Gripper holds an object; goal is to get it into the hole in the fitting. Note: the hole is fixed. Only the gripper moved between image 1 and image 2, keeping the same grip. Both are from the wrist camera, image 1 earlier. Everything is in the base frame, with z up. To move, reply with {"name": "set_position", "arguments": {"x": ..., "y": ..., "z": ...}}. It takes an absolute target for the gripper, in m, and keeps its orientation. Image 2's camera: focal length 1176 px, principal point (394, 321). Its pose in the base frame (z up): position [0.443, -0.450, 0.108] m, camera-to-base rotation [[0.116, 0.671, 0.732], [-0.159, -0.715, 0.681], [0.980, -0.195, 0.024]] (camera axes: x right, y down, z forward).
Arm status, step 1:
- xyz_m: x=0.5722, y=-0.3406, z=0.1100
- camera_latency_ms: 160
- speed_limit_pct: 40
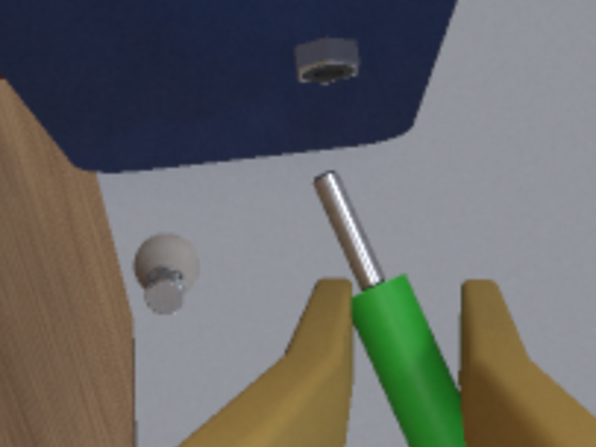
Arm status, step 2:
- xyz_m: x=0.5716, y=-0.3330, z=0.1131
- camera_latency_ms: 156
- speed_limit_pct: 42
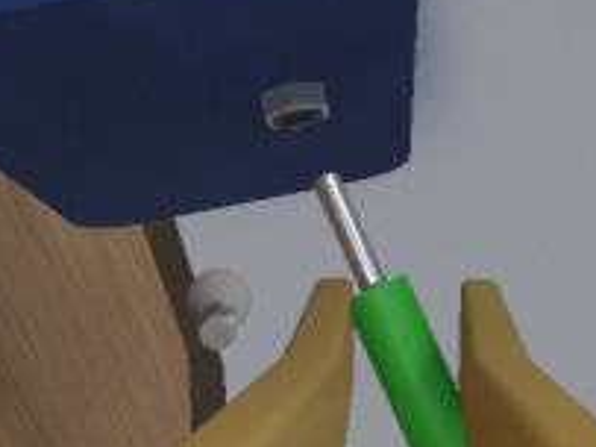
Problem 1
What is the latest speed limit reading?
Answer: 42%

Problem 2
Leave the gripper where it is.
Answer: {"name": "set_position", "arguments": {"x": 0.5716, "y": -0.3330, "z": 0.1131}}

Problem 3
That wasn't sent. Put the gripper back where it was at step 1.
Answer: {"name": "set_position", "arguments": {"x": 0.5722, "y": -0.3406, "z": 0.1100}}
